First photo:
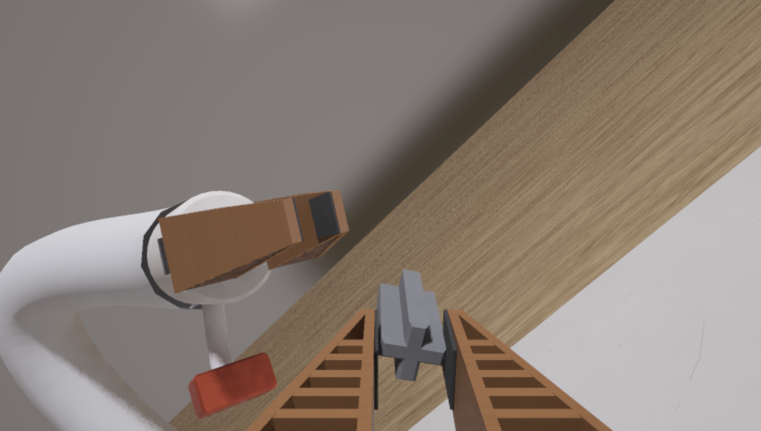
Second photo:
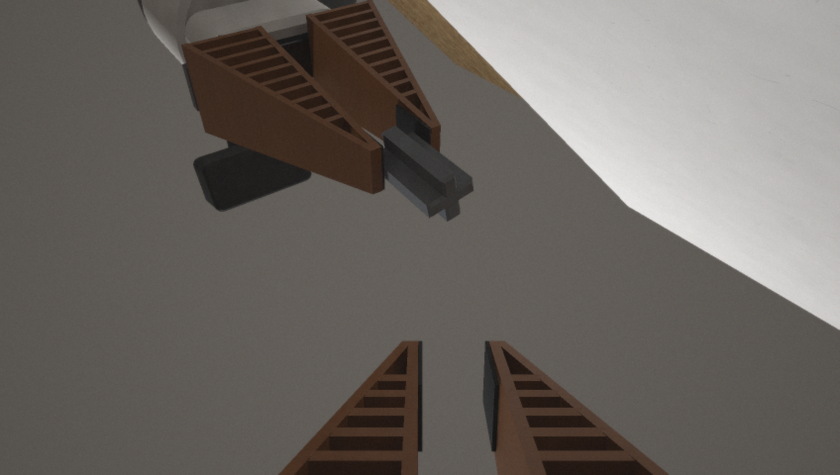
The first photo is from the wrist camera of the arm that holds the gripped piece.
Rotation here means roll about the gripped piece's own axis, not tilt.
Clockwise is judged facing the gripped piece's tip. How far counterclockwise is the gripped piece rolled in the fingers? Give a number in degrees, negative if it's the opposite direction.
11
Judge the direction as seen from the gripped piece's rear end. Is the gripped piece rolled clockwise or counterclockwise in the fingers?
clockwise
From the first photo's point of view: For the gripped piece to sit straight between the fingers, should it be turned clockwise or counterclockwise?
counterclockwise
